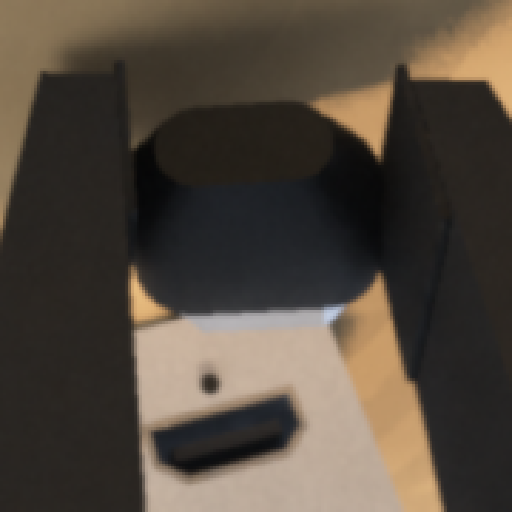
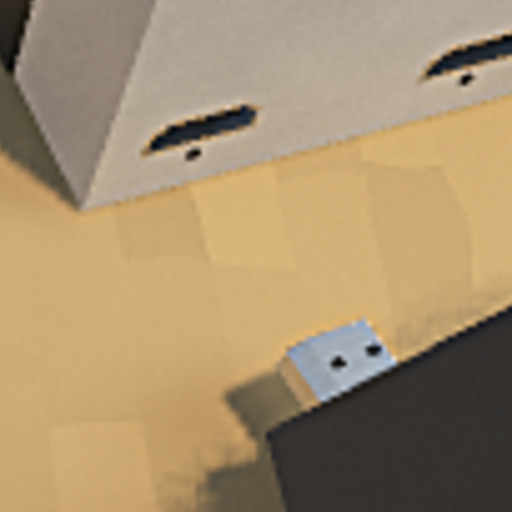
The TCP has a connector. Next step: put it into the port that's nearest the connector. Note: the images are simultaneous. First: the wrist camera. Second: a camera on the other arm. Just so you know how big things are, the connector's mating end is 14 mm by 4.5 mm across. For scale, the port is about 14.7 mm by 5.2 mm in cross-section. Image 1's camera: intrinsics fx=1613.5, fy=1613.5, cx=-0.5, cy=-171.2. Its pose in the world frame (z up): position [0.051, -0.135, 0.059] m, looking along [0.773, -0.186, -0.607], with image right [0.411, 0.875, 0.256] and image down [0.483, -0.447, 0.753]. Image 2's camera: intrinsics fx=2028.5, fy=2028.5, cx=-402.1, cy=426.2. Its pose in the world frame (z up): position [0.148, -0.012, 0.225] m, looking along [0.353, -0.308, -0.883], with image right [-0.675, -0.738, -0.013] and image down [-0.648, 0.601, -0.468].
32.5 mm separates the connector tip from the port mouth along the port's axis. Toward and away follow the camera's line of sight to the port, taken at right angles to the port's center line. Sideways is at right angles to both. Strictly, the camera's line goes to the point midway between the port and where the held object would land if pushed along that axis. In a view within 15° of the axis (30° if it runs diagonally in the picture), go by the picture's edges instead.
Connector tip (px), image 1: (262, 304)
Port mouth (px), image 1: (228, 437)
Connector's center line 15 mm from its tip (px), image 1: (252, 221)
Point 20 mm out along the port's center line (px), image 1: (253, 362)
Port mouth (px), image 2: (203, 127)
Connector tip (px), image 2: (324, 337)
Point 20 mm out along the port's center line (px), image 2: (273, 254)
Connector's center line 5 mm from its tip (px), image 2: (348, 371)
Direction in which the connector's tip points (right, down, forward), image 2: [-0.44, -0.82, 0.36]
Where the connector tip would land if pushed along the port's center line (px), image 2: (208, 127)
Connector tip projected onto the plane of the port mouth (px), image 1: (219, 435)
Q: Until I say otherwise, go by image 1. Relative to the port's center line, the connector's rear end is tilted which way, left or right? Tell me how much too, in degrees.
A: 10 deg left
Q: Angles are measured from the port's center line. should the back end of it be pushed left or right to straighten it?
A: right
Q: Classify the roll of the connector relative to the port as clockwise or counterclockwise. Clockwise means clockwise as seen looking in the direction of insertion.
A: Clockwise
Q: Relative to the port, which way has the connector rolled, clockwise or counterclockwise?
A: Clockwise
